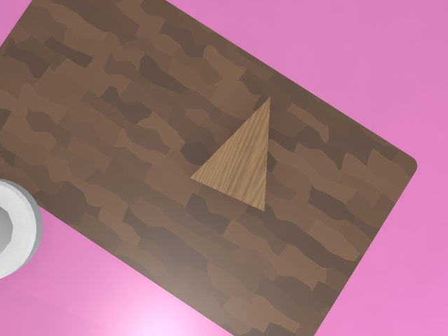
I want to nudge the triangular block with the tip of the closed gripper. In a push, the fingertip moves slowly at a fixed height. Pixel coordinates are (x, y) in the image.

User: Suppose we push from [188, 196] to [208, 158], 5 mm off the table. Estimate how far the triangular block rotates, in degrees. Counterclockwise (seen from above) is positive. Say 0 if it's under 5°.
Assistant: -29
